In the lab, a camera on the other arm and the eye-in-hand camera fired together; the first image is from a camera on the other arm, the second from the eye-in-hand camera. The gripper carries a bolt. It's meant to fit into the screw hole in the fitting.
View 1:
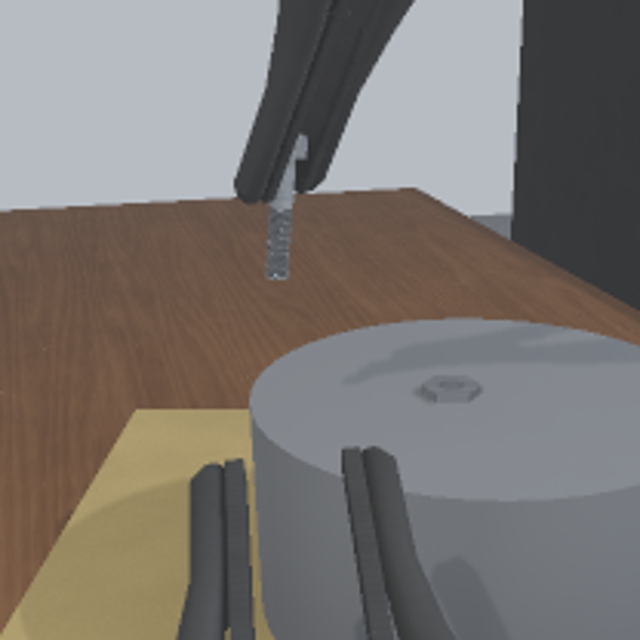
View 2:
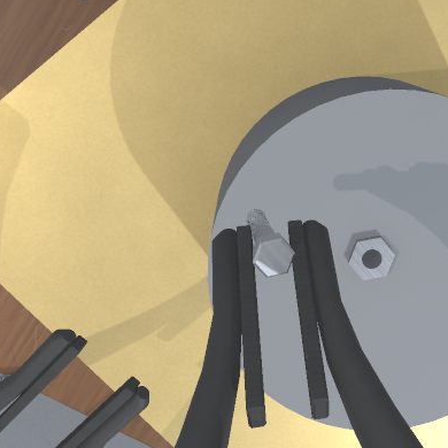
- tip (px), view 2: [256, 218]
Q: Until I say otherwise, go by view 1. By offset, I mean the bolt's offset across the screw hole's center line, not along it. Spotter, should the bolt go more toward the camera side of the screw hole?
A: No
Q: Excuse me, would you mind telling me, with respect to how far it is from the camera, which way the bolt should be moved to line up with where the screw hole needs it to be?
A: Farther from the camera
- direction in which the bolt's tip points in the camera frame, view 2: [-0.25, -0.27, 0.93]
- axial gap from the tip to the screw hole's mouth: 23.2 mm
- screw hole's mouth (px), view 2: [372, 259]
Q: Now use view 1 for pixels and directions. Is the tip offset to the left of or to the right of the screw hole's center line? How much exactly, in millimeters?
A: 30.5 mm left
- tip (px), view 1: [276, 277]
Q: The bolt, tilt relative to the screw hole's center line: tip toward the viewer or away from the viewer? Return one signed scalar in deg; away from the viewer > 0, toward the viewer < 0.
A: -4
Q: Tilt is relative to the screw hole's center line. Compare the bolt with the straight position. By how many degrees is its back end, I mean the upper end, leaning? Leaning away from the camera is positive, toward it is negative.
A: +4°
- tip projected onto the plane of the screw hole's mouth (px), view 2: [255, 191]
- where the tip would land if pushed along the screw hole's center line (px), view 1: [282, 406]
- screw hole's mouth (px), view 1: [451, 384]
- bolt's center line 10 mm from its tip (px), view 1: [280, 216]
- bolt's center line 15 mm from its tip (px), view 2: [267, 243]
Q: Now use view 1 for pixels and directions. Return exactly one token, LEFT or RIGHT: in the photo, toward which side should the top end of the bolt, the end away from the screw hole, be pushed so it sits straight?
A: LEFT
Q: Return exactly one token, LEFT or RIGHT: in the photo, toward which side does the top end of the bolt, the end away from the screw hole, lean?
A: RIGHT
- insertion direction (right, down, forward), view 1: [0.00, 0.91, 0.41]
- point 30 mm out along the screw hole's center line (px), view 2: [397, 308]
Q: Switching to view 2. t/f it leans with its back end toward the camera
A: false
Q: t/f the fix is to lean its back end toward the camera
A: true
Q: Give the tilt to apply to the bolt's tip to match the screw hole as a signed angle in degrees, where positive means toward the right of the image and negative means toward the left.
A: +6°
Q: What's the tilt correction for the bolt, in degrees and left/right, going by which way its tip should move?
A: 6° right
